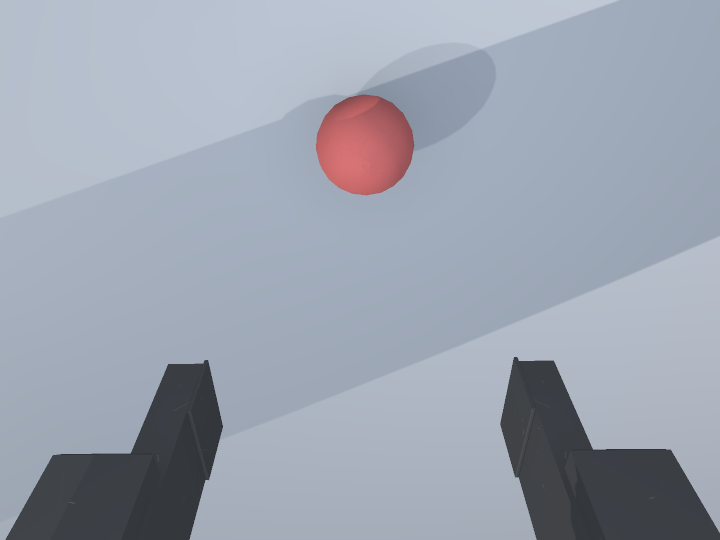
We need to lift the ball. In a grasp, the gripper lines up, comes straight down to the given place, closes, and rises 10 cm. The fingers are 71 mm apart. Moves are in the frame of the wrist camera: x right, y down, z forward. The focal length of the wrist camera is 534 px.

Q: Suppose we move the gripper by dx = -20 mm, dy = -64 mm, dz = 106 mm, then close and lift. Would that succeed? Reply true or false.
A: false

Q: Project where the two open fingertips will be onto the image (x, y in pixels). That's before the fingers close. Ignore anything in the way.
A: (236, 193) and (396, 192)

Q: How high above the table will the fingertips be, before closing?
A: 23 mm

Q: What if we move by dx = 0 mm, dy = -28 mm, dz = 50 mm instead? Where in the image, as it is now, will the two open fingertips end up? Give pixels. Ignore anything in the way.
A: (255, 276) and (465, 274)
